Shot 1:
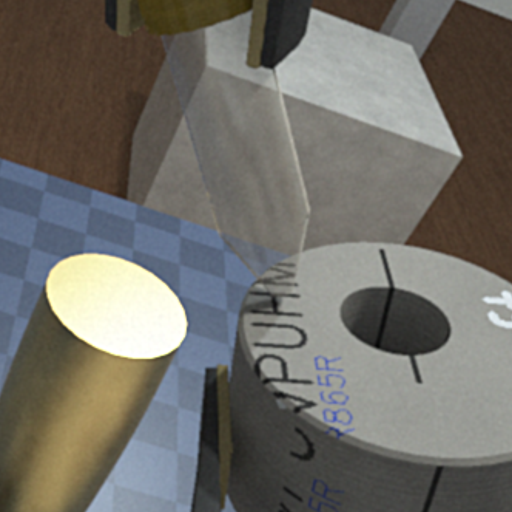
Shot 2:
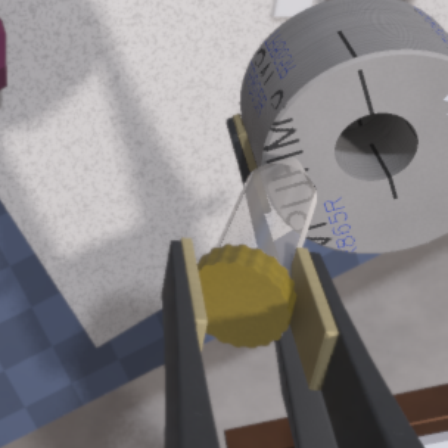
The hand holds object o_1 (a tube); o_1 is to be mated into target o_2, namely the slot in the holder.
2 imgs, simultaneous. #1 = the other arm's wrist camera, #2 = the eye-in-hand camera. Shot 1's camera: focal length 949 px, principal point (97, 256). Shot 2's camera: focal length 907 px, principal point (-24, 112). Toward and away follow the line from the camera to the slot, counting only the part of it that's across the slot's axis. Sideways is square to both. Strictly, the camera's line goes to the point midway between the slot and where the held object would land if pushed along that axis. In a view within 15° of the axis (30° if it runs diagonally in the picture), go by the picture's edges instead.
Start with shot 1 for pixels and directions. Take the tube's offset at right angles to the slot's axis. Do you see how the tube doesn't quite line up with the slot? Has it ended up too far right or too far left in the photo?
It's ended up too far left.
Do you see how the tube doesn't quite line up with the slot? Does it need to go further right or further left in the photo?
It needs to go further right.
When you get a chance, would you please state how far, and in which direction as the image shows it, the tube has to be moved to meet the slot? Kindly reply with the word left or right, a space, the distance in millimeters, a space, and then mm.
right 21 mm
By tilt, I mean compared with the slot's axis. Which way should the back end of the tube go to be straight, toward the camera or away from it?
Toward the camera, by 4°.
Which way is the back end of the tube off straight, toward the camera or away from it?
Away from the camera, by 4°.
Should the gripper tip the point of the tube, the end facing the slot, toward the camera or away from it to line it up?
Away from it
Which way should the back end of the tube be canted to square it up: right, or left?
It should be canted right.
